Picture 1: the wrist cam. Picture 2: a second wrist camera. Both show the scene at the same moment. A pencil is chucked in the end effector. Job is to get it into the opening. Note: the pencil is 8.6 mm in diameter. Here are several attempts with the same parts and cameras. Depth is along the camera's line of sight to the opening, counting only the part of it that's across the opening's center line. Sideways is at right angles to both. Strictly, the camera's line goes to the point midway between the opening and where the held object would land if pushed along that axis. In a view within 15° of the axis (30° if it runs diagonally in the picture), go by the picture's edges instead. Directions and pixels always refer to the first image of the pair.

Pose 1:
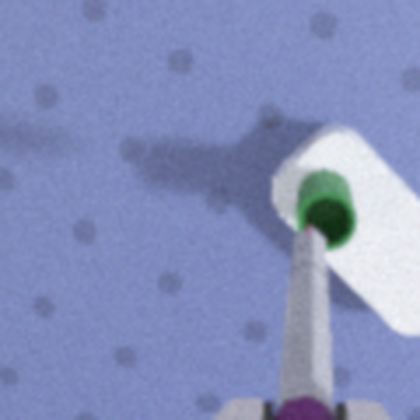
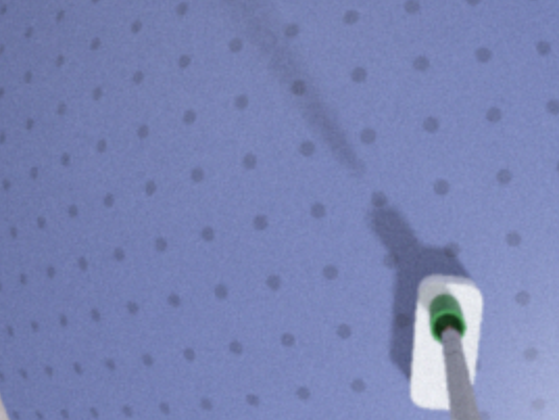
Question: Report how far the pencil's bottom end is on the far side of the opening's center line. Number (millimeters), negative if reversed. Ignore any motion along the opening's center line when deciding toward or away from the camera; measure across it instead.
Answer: -3.7
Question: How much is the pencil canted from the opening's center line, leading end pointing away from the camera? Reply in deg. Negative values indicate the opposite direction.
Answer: 0
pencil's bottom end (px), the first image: (309, 226)

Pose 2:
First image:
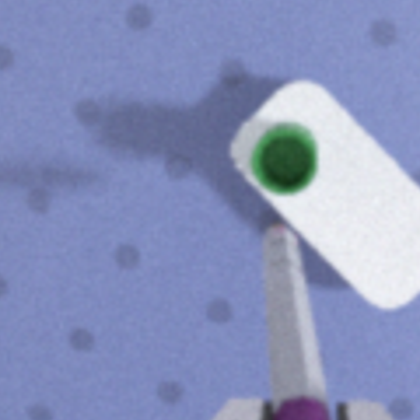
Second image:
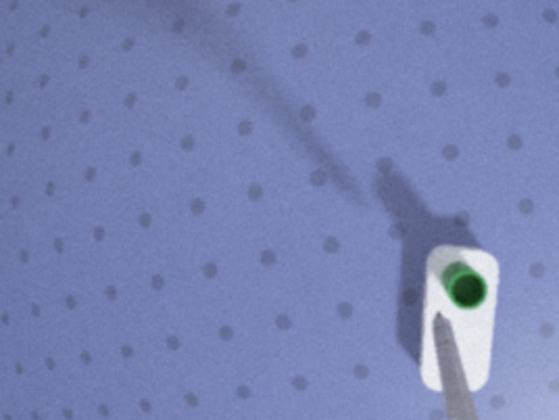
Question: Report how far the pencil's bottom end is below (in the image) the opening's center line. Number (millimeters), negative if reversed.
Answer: 16.1
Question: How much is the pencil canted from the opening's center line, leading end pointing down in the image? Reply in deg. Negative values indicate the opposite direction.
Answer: -5
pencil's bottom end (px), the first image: (277, 222)

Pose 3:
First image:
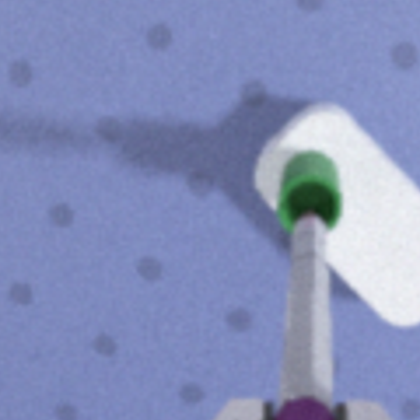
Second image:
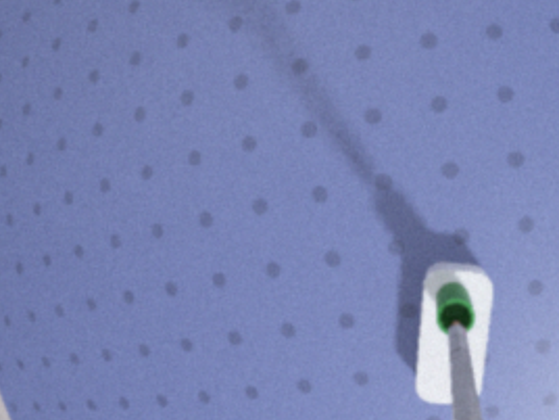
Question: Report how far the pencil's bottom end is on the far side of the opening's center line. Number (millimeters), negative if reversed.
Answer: 0.4
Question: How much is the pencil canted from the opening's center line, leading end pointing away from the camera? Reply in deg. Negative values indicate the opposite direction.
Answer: 0
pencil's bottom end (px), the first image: (310, 213)

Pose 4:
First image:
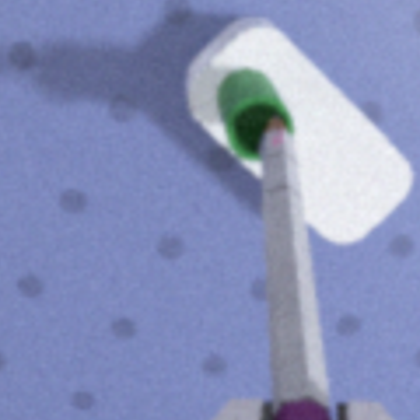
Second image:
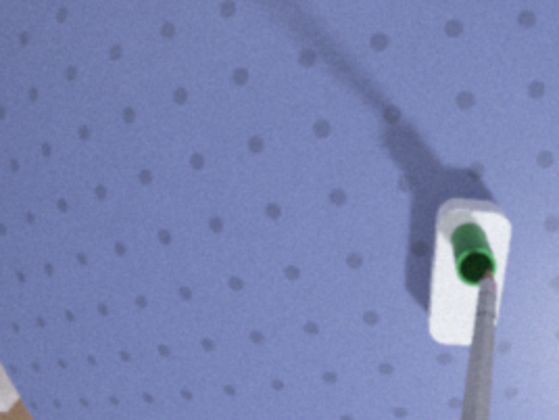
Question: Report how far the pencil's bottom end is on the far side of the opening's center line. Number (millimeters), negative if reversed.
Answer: -2.3
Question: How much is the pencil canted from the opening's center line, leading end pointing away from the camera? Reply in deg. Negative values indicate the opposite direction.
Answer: -5
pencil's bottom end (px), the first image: (275, 116)

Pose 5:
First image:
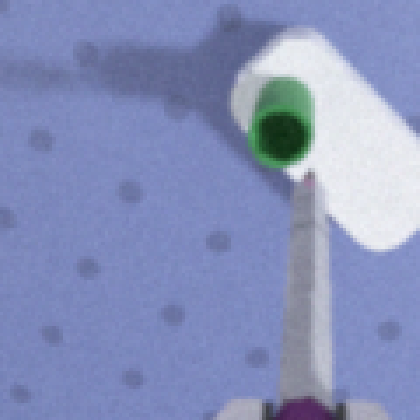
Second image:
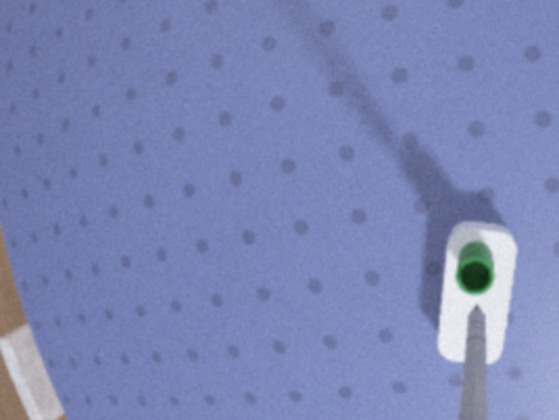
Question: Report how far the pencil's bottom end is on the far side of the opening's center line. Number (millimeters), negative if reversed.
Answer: 4.8
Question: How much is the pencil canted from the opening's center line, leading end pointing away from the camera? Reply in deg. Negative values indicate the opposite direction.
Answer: 0
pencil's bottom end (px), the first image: (310, 168)

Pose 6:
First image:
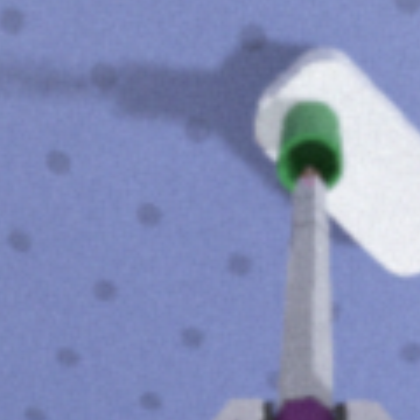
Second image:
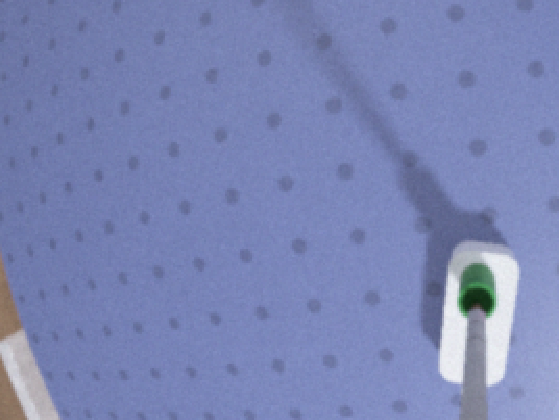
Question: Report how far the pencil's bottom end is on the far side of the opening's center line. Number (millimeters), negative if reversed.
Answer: 0.0
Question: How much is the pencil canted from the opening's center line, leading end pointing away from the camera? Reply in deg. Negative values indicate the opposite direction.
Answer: 0
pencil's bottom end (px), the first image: (310, 168)
